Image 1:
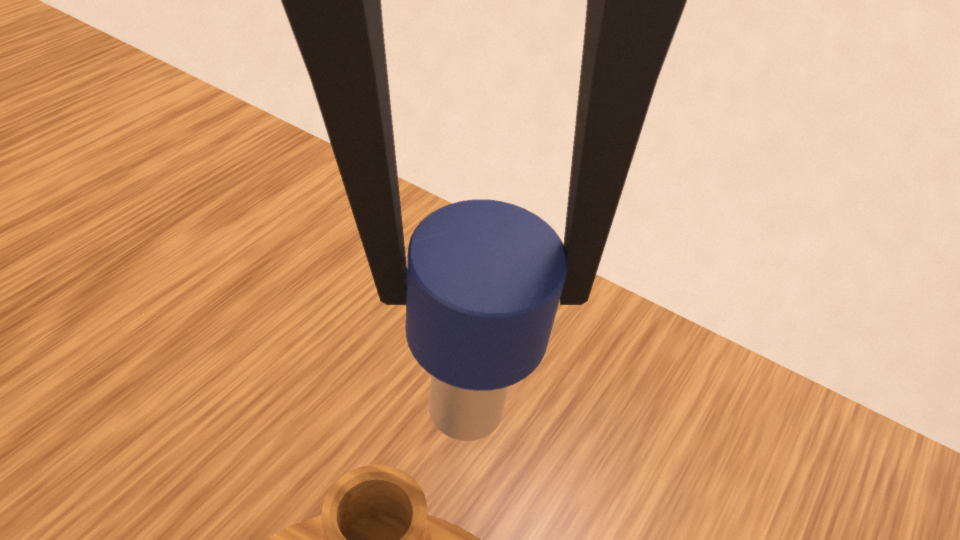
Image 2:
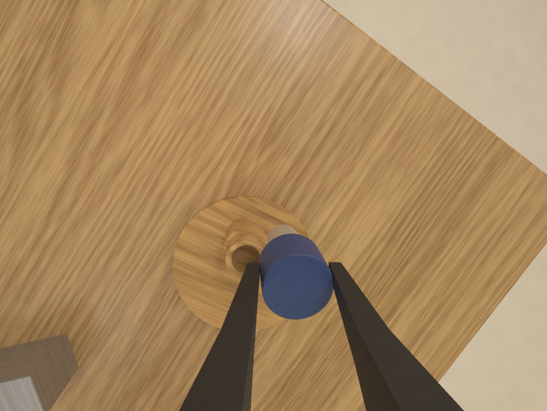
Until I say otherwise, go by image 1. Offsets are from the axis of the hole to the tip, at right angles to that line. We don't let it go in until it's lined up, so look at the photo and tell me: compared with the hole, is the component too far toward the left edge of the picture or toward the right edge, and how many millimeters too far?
Toward the right edge, 19 mm
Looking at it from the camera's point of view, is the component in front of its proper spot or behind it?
behind
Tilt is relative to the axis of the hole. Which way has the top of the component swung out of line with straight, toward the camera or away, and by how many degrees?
Toward the camera, 4°
